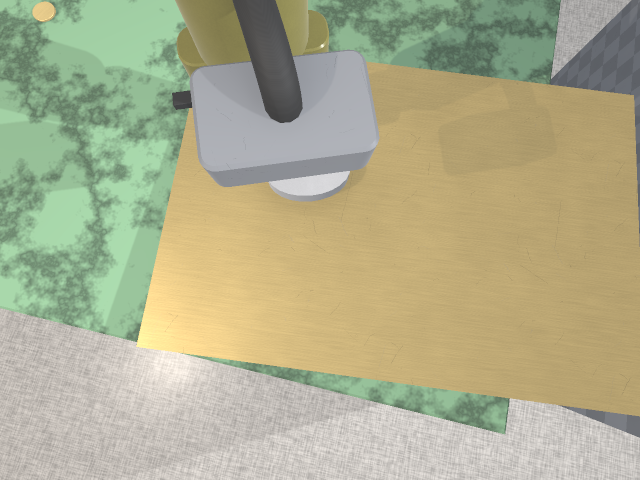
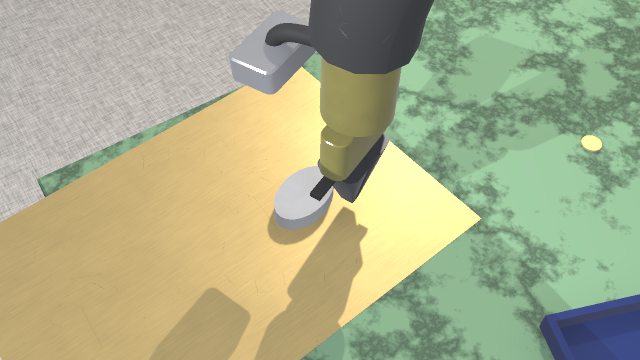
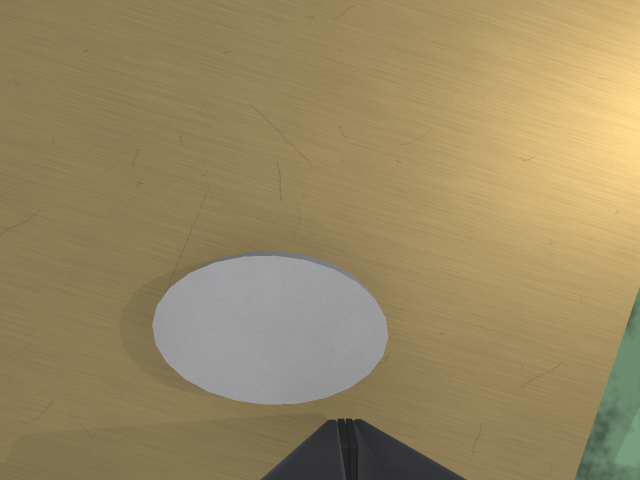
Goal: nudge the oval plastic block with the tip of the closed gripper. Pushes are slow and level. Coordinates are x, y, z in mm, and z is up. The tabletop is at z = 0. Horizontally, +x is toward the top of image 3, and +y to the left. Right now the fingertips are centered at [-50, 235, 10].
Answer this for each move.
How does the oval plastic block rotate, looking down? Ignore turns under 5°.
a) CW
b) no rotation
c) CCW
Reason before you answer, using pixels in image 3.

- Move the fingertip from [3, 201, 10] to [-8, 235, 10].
Center of mass: [273, 324]
Path: [460, 265] to [345, 302]
The line of the push goes through the center of mass.
That leaves almost no lever to turn it.
Answer: b
